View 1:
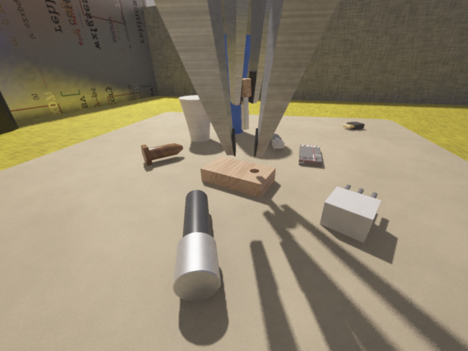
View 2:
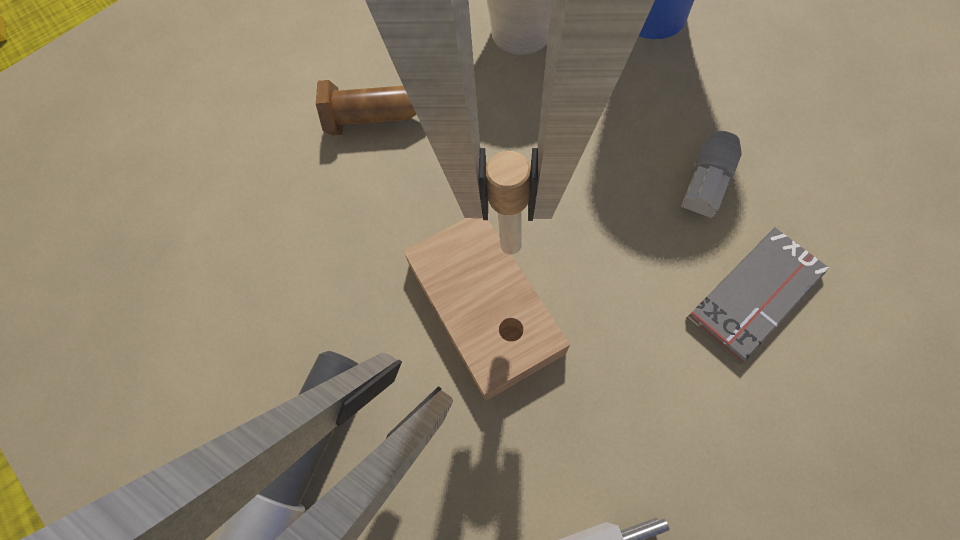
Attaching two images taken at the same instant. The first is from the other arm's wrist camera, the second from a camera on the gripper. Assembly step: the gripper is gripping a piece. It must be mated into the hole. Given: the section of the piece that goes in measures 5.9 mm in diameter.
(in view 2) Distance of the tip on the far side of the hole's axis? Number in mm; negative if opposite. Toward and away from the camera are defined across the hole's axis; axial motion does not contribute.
+14.6

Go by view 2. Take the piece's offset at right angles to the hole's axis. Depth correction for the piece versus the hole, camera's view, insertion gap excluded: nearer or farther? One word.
nearer

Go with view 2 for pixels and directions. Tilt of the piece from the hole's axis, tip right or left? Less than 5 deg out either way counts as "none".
none
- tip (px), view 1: (245, 128)
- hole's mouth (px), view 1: (254, 170)
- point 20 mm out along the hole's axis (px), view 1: (255, 148)
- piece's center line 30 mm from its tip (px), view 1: (244, 89)
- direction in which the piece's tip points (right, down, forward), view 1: [0.04, 0.88, 0.48]
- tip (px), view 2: (511, 244)
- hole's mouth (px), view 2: (511, 329)
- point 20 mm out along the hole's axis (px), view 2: (511, 309)
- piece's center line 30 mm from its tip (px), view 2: (508, 185)
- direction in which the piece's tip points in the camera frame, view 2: [0.07, 0.39, 0.92]
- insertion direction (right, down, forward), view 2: [0.05, 0.39, 0.92]
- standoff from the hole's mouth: 32.0 mm
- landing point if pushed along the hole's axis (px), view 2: (510, 287)
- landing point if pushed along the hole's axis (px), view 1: (244, 164)

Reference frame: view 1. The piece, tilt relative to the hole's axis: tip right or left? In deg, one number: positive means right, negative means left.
+1
